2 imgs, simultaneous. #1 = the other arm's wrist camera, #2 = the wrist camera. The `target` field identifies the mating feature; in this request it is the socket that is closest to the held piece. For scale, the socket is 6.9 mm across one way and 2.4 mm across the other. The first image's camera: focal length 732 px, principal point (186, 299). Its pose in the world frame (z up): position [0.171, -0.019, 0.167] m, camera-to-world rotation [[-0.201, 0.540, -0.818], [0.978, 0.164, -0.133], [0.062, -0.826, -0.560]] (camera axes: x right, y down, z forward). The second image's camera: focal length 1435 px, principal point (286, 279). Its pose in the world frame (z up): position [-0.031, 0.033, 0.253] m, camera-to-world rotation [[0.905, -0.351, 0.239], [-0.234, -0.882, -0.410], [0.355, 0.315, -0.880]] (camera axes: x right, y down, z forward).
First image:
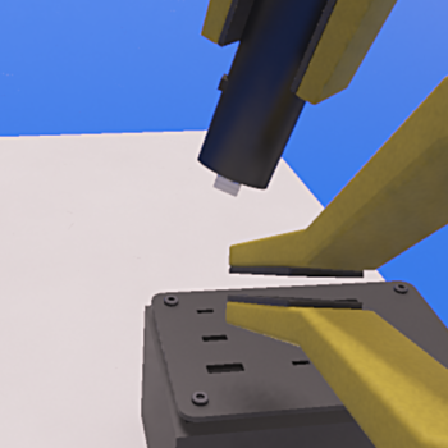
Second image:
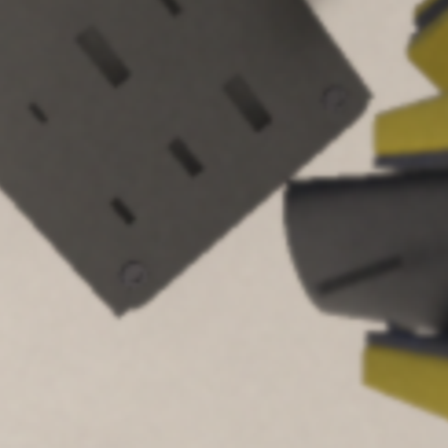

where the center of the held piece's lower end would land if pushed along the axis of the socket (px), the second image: (192, 162)
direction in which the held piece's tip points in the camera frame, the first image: [-0.29, 0.69, 0.66]
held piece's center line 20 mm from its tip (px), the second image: (364, 249)
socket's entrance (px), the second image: (185, 157)
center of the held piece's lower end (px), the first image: (225, 190)
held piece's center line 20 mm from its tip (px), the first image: (254, 117)
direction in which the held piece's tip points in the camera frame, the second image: [-0.38, -0.04, 0.92]
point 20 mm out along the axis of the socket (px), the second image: (227, 191)
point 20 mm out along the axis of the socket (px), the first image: (221, 275)

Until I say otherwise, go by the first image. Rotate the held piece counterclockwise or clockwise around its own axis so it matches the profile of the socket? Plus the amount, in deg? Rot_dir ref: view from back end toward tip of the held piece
counterclockwise, 25.8°

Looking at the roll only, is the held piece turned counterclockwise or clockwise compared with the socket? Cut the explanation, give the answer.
clockwise

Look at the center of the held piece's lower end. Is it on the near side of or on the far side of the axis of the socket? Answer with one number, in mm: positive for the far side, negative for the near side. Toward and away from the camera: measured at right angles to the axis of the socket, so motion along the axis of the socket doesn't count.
-0.7
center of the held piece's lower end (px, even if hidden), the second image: (295, 246)

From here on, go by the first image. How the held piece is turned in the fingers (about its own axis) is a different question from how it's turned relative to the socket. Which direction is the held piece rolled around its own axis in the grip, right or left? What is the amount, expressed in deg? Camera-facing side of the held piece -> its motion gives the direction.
right, 20.1°

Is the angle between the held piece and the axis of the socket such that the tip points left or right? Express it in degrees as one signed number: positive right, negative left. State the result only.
-13.9
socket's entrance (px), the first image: (214, 338)

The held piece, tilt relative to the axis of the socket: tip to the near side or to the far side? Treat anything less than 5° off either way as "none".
far side

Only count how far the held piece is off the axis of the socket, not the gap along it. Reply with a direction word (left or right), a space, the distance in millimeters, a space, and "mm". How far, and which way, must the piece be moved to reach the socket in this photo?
right 1.2 mm

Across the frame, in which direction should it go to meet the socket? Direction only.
right
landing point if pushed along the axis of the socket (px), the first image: (210, 339)
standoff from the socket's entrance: 43.8 mm
